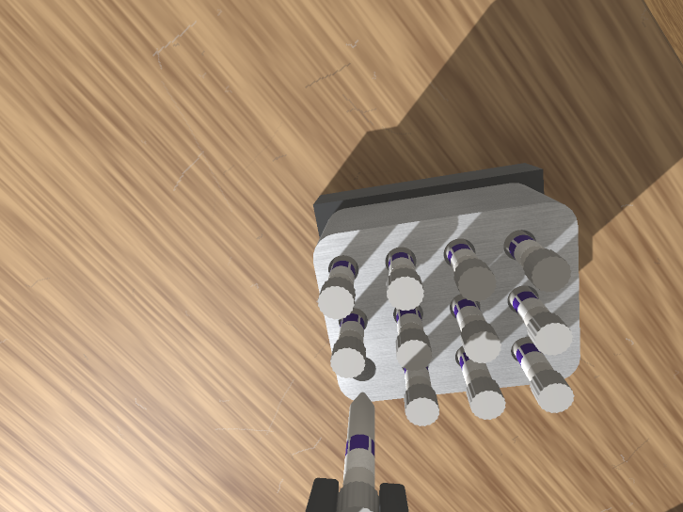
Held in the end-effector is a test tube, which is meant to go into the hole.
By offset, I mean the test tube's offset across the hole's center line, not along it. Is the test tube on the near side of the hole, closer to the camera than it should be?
No

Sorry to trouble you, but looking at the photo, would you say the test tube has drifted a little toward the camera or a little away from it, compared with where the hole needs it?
away

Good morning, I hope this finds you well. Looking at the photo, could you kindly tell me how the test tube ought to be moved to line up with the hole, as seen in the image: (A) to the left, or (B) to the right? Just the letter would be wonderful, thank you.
A
